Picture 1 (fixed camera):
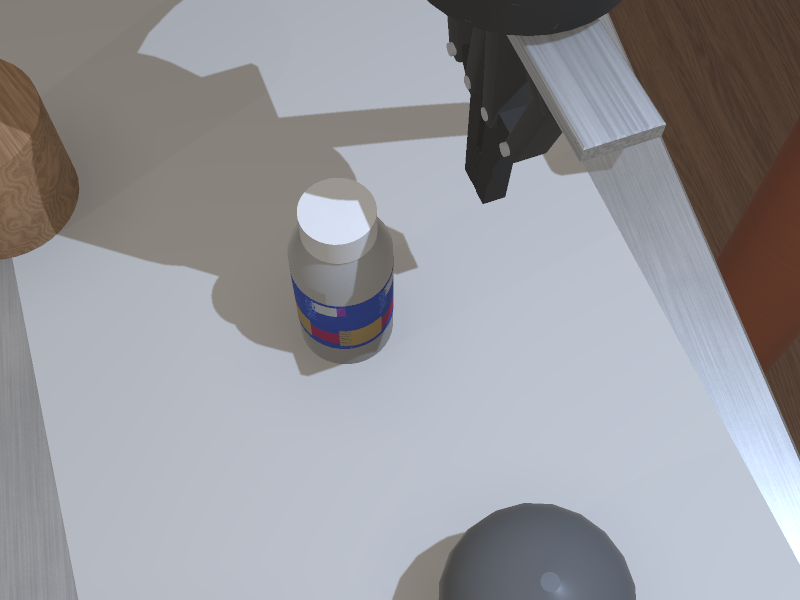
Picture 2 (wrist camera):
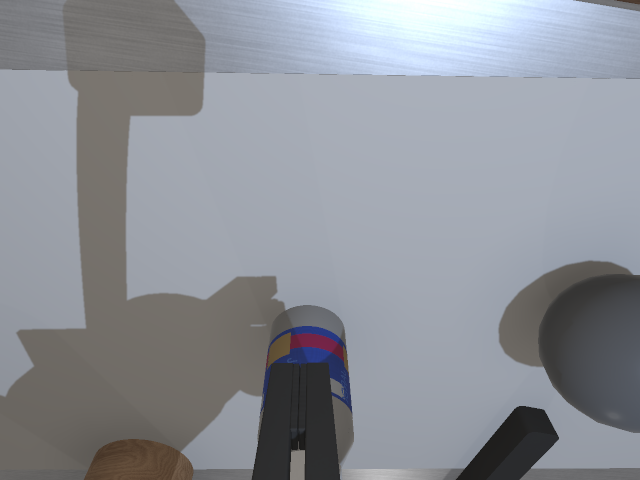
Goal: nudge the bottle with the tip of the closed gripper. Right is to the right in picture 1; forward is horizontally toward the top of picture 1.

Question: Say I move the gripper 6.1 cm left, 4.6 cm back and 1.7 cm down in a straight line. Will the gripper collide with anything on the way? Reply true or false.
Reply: true
